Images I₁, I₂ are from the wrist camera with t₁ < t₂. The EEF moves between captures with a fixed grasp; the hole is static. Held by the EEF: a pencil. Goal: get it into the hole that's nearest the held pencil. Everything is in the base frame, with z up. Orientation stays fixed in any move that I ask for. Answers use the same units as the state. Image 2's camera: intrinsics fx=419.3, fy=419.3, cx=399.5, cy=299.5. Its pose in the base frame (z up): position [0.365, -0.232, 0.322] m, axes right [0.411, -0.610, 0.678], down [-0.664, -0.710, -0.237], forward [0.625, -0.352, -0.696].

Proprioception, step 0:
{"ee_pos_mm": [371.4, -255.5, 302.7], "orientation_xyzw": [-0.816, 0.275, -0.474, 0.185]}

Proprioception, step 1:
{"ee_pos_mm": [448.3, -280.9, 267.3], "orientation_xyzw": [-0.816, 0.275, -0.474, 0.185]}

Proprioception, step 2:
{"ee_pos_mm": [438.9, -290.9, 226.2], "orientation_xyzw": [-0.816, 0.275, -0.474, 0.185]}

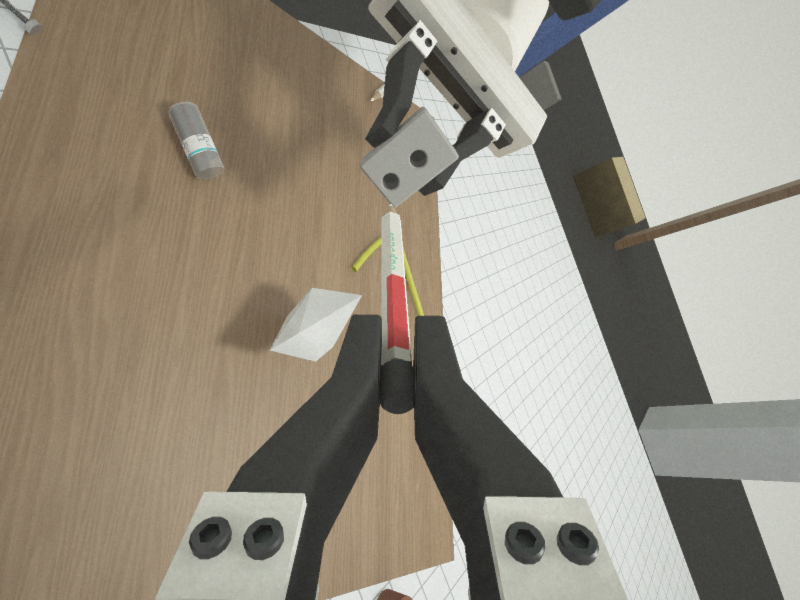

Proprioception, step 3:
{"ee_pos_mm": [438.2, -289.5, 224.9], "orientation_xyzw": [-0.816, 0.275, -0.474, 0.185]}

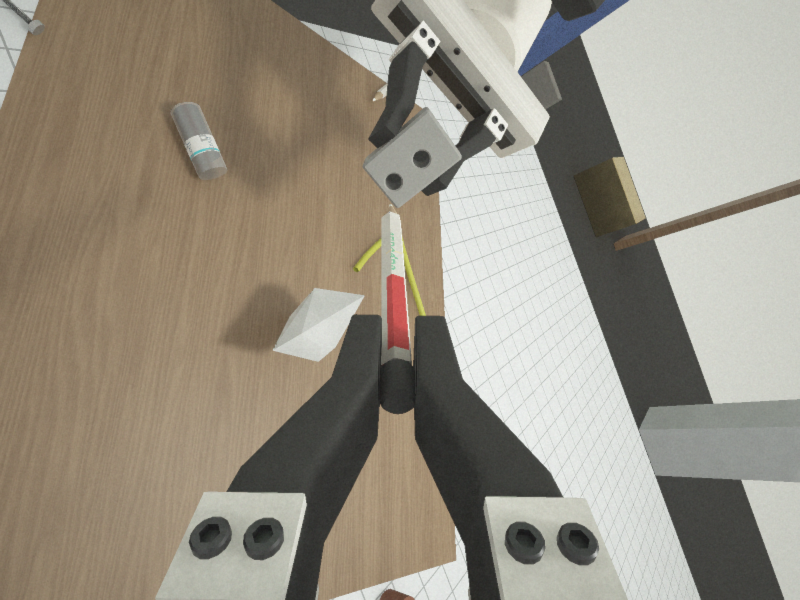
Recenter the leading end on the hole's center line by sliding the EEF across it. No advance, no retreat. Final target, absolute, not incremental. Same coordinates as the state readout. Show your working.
Now at [438.2, -289.5, 224.9]
Move by [-1.0, -3.5, -2.2]
x: 438.2 - 1.0 = 437.2
y: -289.5 - 3.5 = -293.0
z: 224.9 - 2.2 = 222.7
=> [437.2, -293.0, 222.7]
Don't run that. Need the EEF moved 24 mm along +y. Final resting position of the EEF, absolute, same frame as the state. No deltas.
[438.2, -265.5, 224.9]
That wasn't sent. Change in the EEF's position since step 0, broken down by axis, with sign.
[66.8, -34.0, -77.8]
